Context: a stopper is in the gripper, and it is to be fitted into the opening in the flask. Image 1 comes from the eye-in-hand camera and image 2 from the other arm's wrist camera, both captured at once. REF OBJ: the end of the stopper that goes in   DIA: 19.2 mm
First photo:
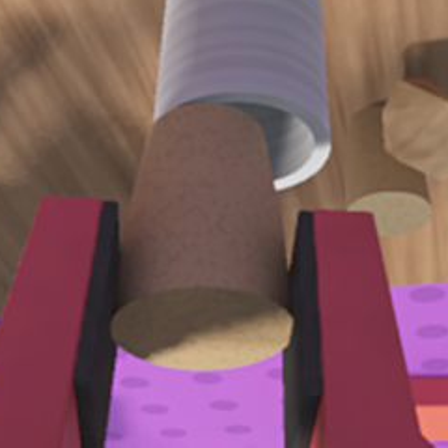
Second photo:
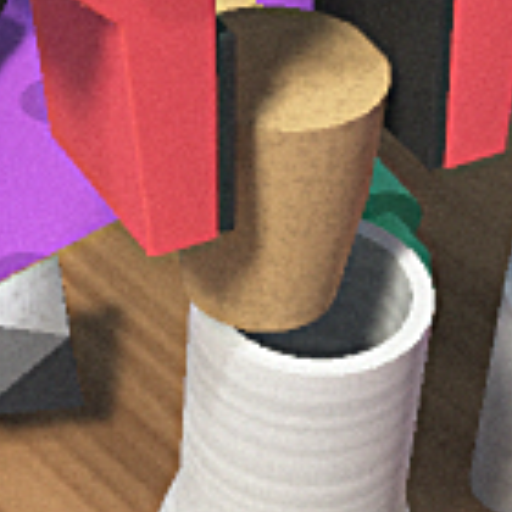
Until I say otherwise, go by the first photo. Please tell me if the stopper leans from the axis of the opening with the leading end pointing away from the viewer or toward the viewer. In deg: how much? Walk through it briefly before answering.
If it were straight, the stopper would be seen about 56° from end-on
It's seen about 54° from end-on
Its tail end leans 56 - 54 = 2° toward the viewer, so its leading end points away from the viewer
Answer: 2° away

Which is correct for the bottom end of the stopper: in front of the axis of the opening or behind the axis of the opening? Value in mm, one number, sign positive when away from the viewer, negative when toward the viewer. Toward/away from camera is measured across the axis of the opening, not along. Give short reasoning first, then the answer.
The first photo: leading end at [206, 139], opening at [240, 146]
The second photo: leading end at [259, 280], opening at [312, 288]
Let g be the gap along the axis, d the offset away from the first photo's camera, and s the offset to the right in the first photo
s ≈ -4.7 mm
In the first photo it looks -0.8 mm out along the axis: 0.83 g + 0.55 d + 0.01 s = -0.8
In the second photo it looks 0.3 mm out along the axis: 0.74 g - 0.56 d + 0.38 s = 0.3
Solving: g = 0.8 mm, d = -2.6 mm
Answer: -2.6

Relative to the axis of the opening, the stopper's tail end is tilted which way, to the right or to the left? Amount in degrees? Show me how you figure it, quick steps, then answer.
Leading end at [206, 139]
20 mm back along its center line: [203, 283]
If it were straight, that would be at [197, 286]
The difference has a component of 5.5 px to the right
At about 8.66 px/mm, that's 5.5 / 8.66 = 0.6 mm
Its tail end leans asin(0.6 / 20) = 2° that way, so its leading end points to the left
Answer: 2° right
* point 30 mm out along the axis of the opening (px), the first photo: [235, 378]
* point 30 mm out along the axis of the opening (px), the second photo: [338, 44]
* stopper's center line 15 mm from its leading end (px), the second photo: [271, 158]
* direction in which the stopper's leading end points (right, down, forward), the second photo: [-0.06, 0.80, 0.59]
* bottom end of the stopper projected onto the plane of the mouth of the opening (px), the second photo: [259, 286]
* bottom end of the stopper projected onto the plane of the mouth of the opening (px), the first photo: [206, 134]
